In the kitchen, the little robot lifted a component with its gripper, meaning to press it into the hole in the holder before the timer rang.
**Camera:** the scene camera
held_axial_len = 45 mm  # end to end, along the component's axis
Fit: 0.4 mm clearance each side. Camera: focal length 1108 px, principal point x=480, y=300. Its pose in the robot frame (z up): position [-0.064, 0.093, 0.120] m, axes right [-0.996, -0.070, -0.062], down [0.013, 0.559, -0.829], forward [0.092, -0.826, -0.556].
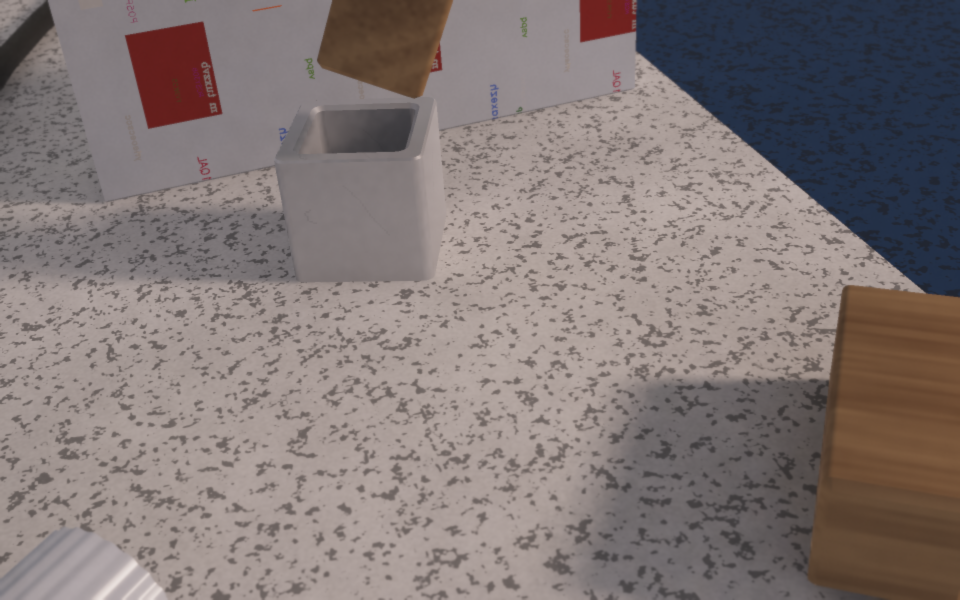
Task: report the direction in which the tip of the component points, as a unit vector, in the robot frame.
[0.37, -0.01, -0.93]
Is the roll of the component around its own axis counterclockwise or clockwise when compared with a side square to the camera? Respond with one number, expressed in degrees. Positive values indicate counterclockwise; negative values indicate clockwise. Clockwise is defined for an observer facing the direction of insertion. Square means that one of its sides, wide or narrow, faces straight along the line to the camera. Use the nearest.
-2
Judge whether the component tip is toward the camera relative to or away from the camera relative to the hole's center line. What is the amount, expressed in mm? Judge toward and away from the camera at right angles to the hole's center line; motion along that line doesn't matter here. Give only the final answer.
Toward, 4.8 mm
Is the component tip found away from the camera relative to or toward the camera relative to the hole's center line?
Toward
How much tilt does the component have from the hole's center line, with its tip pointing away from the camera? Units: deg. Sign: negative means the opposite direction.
5
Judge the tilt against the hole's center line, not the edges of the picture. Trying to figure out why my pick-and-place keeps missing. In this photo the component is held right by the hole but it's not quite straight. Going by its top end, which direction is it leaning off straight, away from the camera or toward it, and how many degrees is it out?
Toward the camera, 5°
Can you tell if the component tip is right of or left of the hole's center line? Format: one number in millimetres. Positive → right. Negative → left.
4.5
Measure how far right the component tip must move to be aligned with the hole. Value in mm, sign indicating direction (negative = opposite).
-4.5
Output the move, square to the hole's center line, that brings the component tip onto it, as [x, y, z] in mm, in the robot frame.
[5.4, -3.8, 0.0]
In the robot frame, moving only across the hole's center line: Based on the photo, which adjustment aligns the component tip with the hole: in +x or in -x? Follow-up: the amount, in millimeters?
+x, 5.4 mm
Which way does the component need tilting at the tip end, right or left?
Right
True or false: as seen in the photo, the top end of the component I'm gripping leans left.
False
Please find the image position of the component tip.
x=375, y=64
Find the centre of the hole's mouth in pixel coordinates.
x=358, y=127
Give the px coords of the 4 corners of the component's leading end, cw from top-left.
x=338, y=32, x=424, y=61, x=414, y=98, x=321, y=68
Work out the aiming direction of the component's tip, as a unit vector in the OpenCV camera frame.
[-0.31, 0.77, 0.56]
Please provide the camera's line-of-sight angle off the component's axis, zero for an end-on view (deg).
66°
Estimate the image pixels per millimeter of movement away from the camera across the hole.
2.2
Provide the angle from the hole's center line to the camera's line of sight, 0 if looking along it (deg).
66°
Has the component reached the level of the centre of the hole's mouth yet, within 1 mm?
No
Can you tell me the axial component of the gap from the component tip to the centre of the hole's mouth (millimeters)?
13.7 mm
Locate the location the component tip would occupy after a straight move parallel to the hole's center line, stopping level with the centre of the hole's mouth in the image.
x=384, y=135
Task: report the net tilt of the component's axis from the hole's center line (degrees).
22°
